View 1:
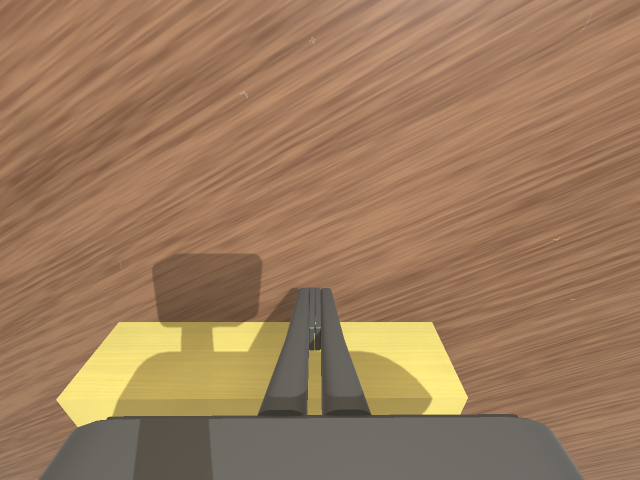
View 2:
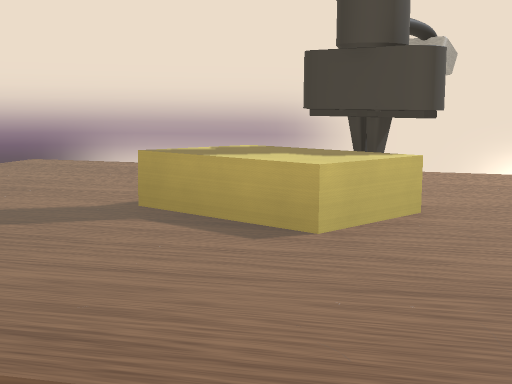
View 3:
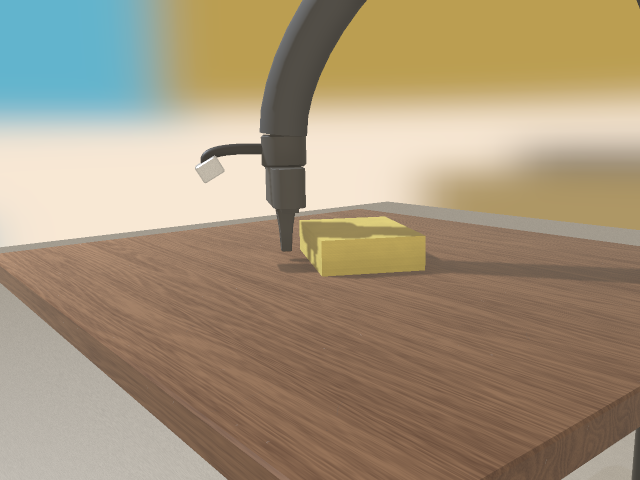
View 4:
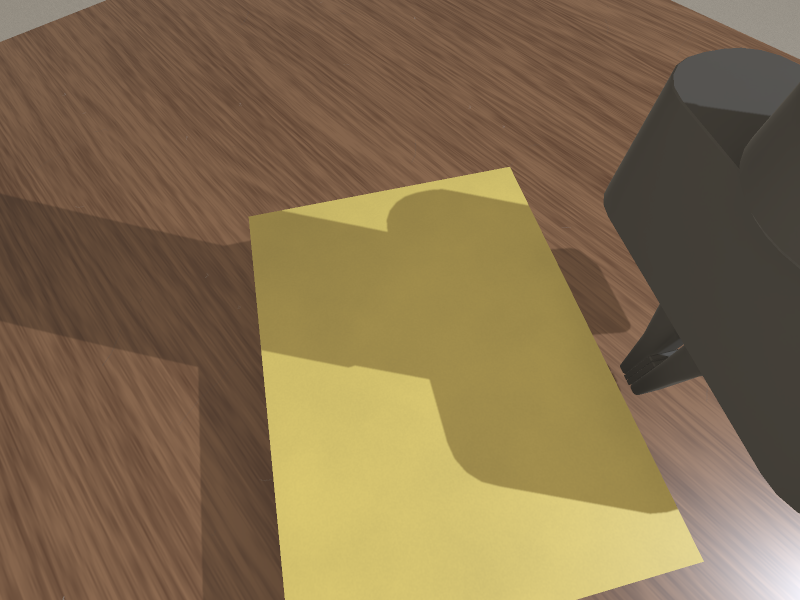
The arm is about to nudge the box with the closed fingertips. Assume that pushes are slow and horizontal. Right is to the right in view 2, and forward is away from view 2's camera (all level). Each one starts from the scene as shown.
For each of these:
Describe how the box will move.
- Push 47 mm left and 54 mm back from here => It slides, and turns clockwise by about 10° (seen from above).
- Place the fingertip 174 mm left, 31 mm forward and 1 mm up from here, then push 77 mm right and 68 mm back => It slides along with almost no turn.
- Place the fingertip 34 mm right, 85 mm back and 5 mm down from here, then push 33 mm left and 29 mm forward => It slides, and turns counterclockwise by about 10° (seen from above).
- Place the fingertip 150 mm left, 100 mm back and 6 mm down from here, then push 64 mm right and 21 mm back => It slides, and turns counterclockwise by about 10° (seen from above).
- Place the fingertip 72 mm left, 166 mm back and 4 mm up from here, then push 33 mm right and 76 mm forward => It slides, and turns counterclockwise by about 30° (seen from above).
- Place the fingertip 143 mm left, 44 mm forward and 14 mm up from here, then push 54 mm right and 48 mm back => It slides, and turns clockwise by about 10° (seen from above).
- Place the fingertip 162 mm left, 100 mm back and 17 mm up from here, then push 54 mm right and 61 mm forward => It slides, and turns clockwise by about 20° (seen from above).
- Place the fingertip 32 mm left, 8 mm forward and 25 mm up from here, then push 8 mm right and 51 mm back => It slides, and turns clockwise by about 15° (seen from above).
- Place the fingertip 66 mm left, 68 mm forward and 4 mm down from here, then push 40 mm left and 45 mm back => It slides, and turns counterclockwise by about 15° (seen from above).
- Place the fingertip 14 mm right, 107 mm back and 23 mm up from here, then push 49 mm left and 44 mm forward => It slides, and turns counterclockwise by about 5° (seen from above).
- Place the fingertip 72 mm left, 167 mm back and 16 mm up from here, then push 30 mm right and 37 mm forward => It slides, and turns counterclockwise by about 15° (seen from above).
